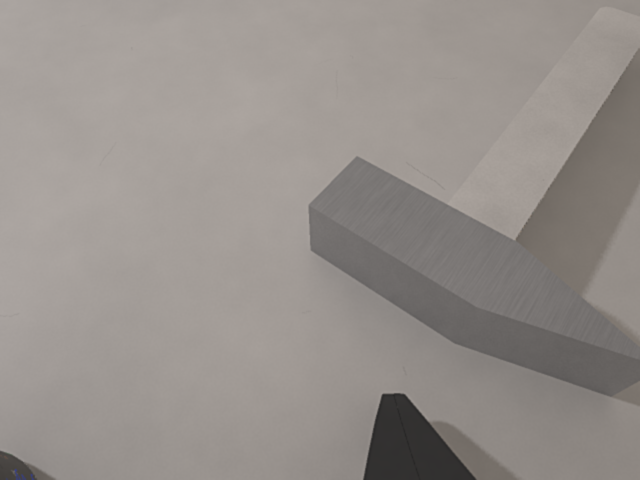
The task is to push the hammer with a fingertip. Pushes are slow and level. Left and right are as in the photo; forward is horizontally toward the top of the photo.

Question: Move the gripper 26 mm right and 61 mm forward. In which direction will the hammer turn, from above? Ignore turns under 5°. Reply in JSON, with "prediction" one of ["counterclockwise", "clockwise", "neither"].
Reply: {"prediction": "neither"}

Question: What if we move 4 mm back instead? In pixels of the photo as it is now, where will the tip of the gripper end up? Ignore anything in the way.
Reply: [393, 413]
